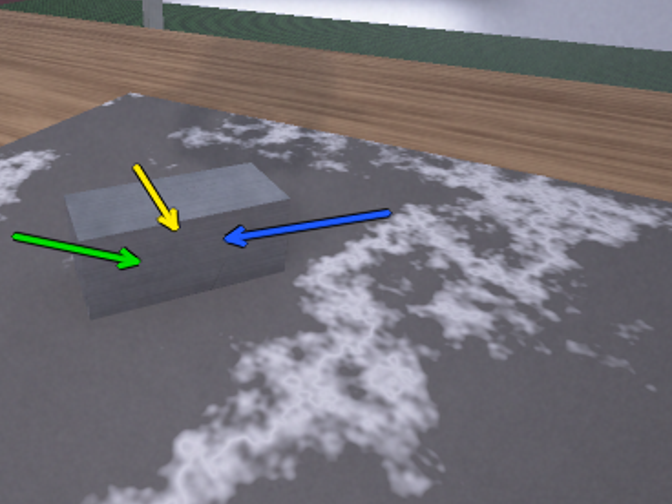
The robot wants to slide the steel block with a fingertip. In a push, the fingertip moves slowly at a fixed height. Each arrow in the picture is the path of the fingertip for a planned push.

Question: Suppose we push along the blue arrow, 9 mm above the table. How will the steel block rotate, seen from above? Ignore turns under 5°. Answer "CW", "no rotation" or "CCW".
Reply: no rotation
